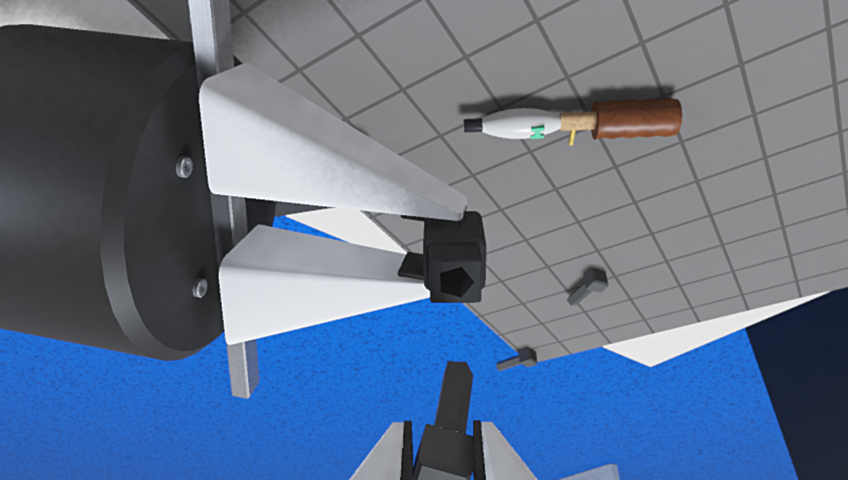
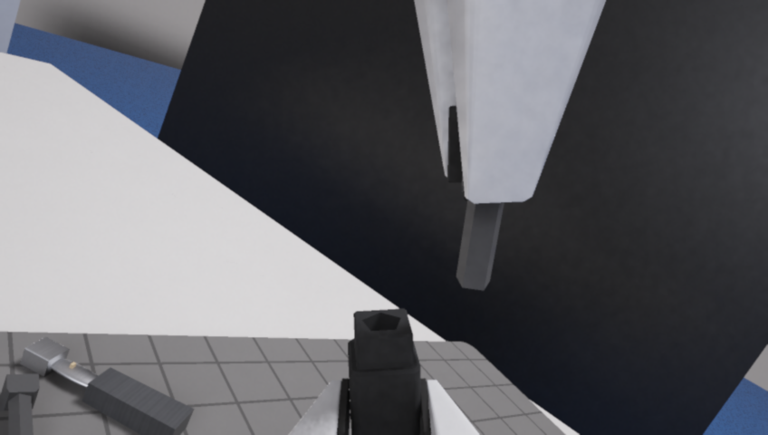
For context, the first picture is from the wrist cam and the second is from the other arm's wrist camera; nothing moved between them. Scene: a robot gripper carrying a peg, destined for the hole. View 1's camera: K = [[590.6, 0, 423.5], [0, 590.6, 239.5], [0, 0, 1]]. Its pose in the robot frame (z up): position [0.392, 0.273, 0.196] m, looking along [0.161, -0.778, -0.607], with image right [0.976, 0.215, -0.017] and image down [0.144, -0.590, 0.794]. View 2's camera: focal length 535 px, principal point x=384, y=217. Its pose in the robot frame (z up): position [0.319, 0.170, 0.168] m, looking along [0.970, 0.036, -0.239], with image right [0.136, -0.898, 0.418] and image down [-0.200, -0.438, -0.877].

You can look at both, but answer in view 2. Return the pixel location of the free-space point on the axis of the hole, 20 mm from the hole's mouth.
x=380, y=230

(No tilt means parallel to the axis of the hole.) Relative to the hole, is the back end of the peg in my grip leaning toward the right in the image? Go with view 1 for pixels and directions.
No

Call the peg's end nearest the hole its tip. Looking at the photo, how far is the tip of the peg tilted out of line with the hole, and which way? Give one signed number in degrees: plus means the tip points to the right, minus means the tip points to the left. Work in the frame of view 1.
9°

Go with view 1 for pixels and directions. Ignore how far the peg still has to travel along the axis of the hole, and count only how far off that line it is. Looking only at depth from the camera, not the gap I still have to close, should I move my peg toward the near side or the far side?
Toward the near side.

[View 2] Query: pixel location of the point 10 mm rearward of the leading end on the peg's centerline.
x=480, y=238

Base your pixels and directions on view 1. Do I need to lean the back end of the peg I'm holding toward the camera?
Yes.

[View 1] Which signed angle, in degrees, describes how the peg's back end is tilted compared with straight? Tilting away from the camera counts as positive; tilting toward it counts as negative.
+4°

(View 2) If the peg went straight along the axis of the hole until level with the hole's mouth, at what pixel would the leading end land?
x=471, y=315

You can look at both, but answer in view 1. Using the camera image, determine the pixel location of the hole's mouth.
x=455, y=282

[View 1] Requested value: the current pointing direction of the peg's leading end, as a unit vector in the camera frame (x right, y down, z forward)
[0.16, -0.52, 0.84]

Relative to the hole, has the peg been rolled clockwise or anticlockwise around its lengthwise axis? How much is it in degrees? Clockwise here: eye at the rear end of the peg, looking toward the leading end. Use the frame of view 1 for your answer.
13 degrees clockwise

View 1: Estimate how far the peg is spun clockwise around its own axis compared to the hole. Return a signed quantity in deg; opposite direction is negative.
13

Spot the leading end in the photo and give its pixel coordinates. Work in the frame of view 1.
x=458, y=371

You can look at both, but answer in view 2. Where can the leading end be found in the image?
x=472, y=281

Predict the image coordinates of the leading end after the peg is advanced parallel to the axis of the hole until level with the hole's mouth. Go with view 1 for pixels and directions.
x=457, y=349

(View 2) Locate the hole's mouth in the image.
x=382, y=322

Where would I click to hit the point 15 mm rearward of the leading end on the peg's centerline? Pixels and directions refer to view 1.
x=449, y=421
